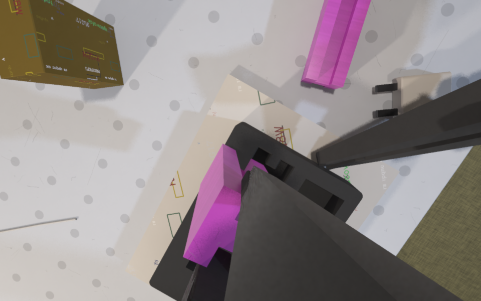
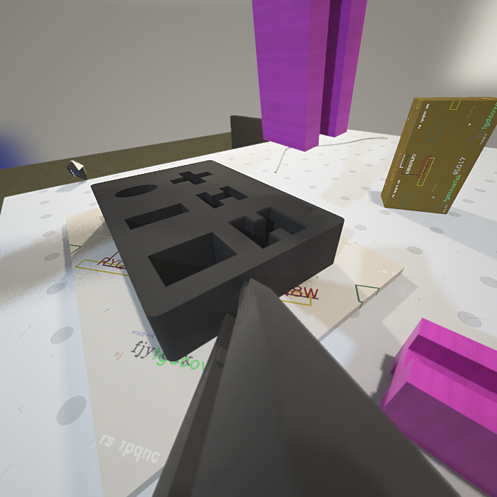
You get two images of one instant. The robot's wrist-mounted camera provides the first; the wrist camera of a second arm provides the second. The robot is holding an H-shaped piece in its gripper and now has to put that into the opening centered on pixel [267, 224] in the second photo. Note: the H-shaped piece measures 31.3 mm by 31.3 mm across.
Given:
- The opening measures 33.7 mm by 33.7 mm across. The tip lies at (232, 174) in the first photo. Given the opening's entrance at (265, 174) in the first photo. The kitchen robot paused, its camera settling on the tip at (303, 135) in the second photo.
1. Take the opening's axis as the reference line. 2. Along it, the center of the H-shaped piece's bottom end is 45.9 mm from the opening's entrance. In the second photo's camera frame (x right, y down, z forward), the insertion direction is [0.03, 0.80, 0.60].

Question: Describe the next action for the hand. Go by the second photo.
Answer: Tilt the H-shaped piece's back end 5° to the right and 8° further from the camera, pivoting on its tip. Shift the H-shaped piece 17 mm to the left and 19 mm nearer to the camera. Then guide it straight in.
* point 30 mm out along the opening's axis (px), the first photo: (266, 184)
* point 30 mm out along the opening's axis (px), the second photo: (268, 175)
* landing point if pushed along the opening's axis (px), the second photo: (295, 211)
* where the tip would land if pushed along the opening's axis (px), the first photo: (238, 160)
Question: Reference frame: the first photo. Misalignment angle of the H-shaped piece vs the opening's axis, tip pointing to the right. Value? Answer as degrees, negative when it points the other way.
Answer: -9
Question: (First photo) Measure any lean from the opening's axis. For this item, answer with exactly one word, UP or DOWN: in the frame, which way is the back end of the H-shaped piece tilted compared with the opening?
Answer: DOWN
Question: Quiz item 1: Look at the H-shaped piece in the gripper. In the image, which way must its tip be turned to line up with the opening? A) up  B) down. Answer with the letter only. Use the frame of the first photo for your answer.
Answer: B
